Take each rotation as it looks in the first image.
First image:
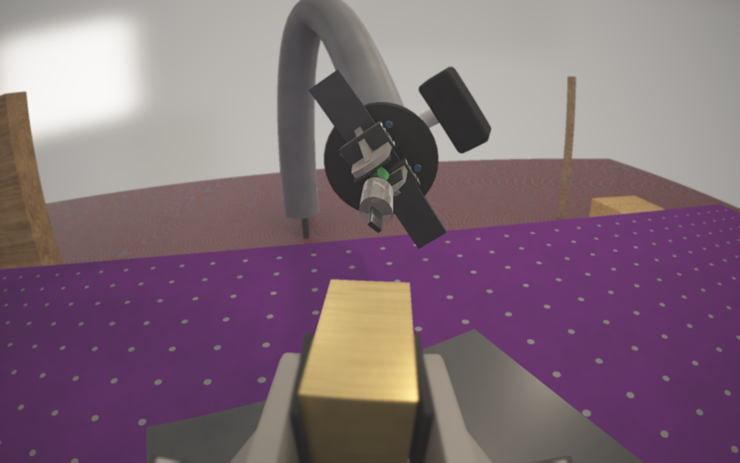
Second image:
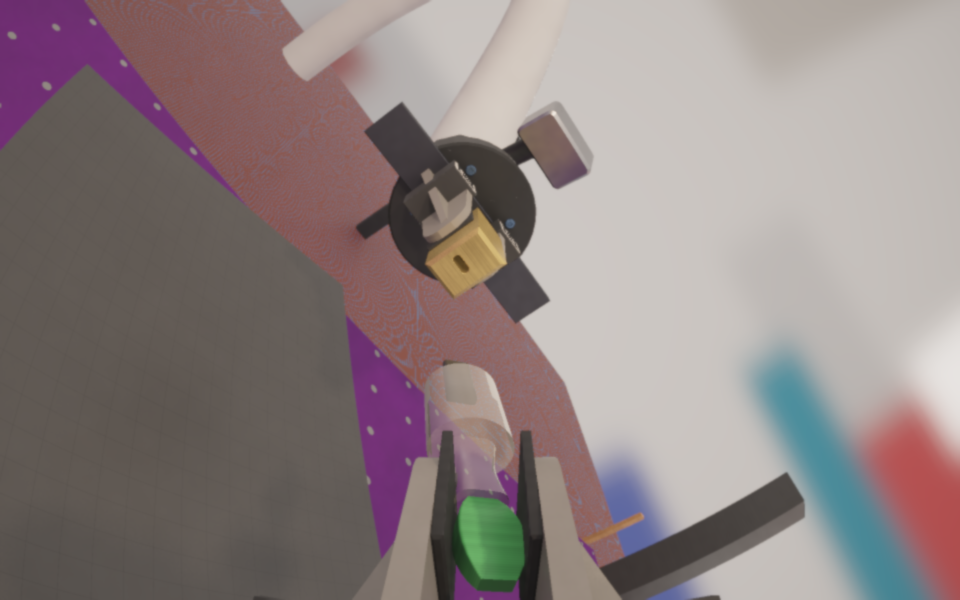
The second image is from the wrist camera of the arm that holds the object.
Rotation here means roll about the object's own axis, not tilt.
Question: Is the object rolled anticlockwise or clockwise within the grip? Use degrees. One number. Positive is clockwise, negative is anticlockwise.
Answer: -14.1
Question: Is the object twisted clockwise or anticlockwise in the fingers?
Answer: anticlockwise
